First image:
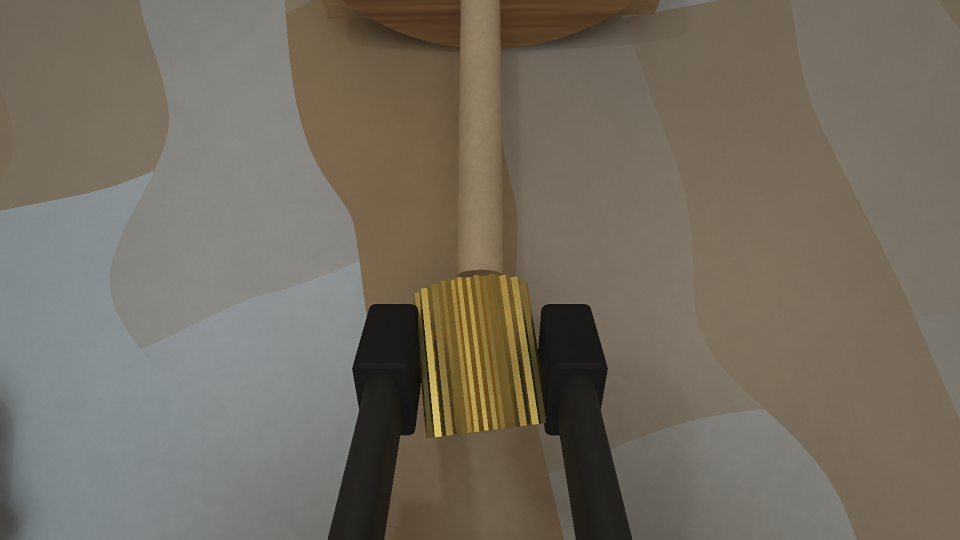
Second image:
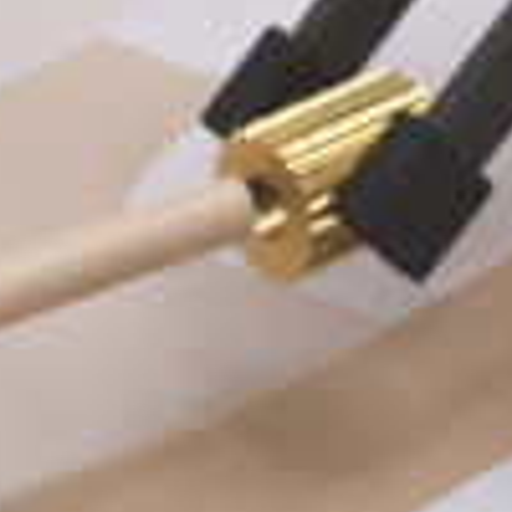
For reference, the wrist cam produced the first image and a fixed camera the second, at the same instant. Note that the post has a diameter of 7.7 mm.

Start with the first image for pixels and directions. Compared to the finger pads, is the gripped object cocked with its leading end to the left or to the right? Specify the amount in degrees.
7° left

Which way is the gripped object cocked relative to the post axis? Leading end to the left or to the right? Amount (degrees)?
7° left

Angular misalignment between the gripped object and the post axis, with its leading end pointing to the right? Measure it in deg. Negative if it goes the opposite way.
-7

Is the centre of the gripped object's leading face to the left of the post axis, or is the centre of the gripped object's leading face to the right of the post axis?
Left

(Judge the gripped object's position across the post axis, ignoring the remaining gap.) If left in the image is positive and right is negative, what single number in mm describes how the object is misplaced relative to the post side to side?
+2 mm
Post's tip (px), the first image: (480, 276)
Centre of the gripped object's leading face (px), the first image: (470, 291)
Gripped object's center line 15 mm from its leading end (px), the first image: (482, 383)
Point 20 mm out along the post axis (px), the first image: (480, 400)
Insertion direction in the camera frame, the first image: [0.00, -0.96, 0.29]
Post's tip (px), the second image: (237, 208)
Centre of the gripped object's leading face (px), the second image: (263, 208)
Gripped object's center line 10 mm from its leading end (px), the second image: (326, 179)
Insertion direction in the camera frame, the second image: [-0.86, 0.39, -0.33]
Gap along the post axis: 3 mm
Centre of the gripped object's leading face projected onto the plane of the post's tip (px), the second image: (245, 215)
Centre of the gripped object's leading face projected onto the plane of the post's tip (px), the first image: (470, 276)

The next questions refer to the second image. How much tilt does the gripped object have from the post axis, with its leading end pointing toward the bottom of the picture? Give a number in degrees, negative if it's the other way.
4

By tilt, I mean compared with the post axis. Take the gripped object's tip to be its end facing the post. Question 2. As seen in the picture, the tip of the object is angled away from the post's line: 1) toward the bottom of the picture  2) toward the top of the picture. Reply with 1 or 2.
1

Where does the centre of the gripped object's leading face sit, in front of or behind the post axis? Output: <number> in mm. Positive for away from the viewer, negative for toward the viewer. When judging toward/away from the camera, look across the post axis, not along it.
-1

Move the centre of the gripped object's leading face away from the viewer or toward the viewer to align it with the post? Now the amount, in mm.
1 mm away
